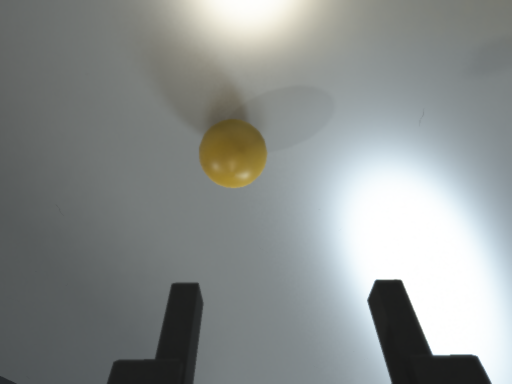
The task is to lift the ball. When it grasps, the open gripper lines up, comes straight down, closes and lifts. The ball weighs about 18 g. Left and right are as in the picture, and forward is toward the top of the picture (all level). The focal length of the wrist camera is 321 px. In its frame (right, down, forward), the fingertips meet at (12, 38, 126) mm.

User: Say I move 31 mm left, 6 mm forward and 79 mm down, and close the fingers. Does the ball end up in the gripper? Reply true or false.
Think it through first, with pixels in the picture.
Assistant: Open fingertips: (163, 162) and (279, 160)
Their height above the table: 22 mm
Way in: clear.
The fingers overlap it by 17 mm from their tips.
Width at the pads: 37 mm
Once gripped, the pads press on it about 10° from head-on.
Weight: about 18 g
Center of mass: (233, 153), 3 mm horizontally from the middle of where it's gripped
The pads can hold that.
Answer: true
